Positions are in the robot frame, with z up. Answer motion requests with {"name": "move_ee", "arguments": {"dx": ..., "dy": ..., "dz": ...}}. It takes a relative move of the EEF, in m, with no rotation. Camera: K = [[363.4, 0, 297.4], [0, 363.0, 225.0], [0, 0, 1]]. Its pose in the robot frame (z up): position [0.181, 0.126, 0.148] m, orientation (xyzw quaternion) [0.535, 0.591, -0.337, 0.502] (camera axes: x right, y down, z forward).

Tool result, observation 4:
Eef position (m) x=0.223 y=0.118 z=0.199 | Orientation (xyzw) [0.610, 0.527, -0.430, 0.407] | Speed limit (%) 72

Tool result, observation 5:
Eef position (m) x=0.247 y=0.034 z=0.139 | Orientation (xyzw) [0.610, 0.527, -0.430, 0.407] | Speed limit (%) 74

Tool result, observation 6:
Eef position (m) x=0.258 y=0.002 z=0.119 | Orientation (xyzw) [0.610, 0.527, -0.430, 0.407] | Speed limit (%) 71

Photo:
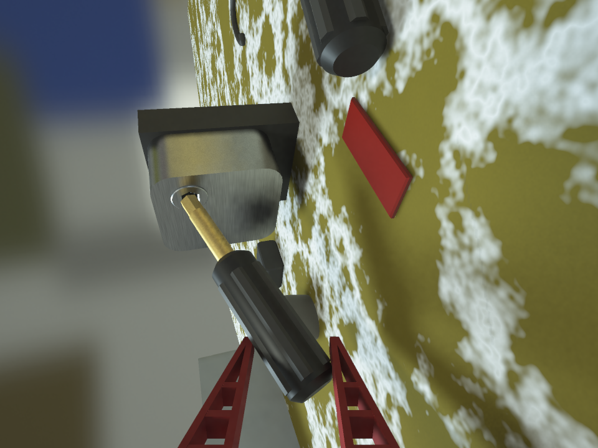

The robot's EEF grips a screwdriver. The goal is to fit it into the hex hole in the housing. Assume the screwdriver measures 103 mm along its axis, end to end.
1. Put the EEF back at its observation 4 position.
{"name": "move_ee", "arguments": {"dx": -0.035, "dy": 0.116, "dz": 0.080}}
